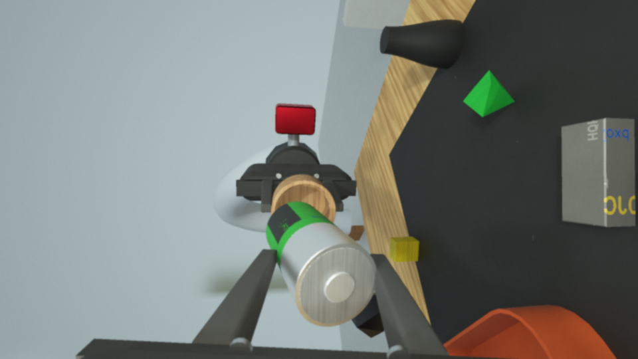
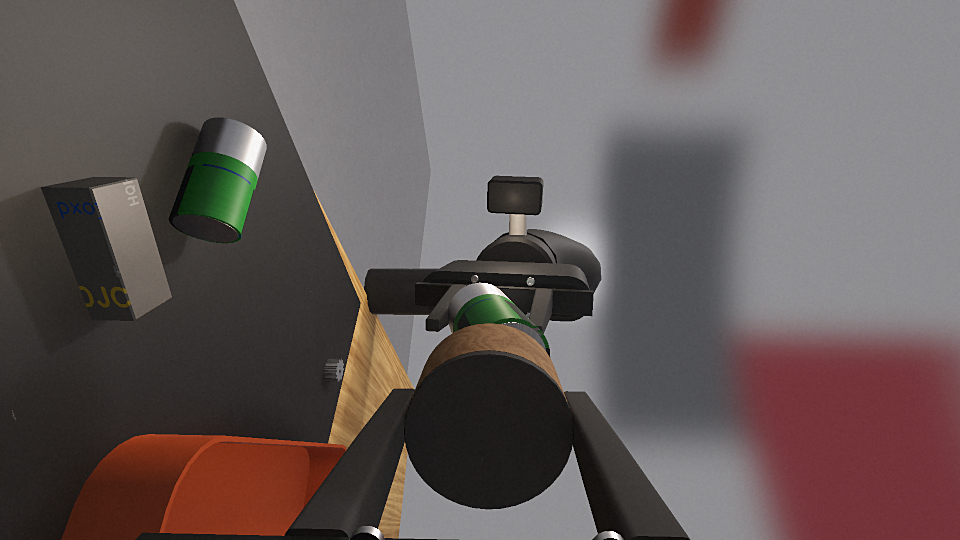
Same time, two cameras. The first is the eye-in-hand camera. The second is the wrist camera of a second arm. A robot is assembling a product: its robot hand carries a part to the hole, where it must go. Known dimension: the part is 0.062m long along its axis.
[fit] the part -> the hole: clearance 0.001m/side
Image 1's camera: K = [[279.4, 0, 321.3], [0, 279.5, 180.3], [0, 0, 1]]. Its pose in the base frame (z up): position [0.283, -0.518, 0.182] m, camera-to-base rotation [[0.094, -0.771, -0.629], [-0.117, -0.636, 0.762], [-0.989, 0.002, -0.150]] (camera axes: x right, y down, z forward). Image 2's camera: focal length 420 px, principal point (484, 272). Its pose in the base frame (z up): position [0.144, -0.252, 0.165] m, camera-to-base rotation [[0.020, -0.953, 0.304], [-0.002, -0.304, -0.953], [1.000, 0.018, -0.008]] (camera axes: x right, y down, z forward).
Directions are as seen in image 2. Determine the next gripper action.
Tilt the part's tail end 12 degrees right, pivoting on its tip. Shift the part 7.2 mm left and 1.8 mm to the near side. Then push it straight in.
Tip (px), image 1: (294, 229)
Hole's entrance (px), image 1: (304, 212)
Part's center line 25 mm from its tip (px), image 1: (308, 247)
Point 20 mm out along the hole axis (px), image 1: (306, 223)
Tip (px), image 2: (508, 360)
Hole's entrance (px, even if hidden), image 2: (489, 389)
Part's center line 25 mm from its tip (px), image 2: (494, 337)
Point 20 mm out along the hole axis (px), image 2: (489, 363)
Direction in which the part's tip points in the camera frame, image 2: [0.20, 0.19, -0.96]
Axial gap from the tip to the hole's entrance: 26.6 mm
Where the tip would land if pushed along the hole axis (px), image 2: (512, 393)
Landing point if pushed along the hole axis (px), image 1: (292, 214)

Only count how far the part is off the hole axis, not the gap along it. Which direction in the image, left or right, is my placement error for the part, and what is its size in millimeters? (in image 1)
Left, 7.4 mm

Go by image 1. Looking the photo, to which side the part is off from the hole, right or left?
Left
